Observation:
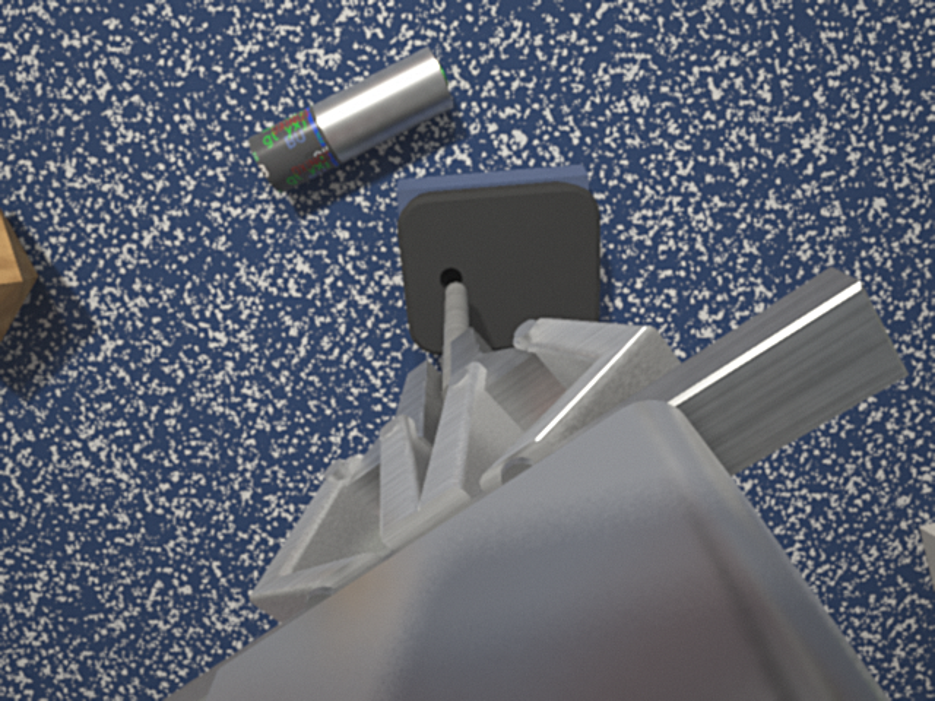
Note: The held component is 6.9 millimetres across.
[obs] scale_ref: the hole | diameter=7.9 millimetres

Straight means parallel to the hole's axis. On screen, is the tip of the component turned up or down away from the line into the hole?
up
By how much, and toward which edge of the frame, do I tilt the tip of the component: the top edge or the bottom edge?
6° toward the bottom edge
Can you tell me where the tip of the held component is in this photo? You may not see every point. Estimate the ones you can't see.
(456, 292)
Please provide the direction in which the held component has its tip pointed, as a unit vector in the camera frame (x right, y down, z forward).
[-0.02, -0.44, 0.90]
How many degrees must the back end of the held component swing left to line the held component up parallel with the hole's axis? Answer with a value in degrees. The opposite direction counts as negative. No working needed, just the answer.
0
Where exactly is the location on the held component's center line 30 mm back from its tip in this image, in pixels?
(456, 330)
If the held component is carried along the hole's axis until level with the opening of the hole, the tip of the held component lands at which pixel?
(456, 286)
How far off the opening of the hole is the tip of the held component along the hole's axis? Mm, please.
Hard to tell from nearly end-on: roughly 0 to 19 mm. A look from the side would help.
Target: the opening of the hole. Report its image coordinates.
(451, 279)
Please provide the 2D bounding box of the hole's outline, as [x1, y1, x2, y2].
[439, 267, 462, 290]
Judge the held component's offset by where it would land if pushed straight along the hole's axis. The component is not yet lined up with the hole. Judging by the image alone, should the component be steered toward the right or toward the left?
Toward the left
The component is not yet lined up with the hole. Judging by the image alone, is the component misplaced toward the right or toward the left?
Toward the right
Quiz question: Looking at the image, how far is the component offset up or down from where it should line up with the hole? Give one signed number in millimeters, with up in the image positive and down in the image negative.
-2.5 mm
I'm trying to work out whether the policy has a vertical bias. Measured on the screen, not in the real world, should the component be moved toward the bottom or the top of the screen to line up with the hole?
Top
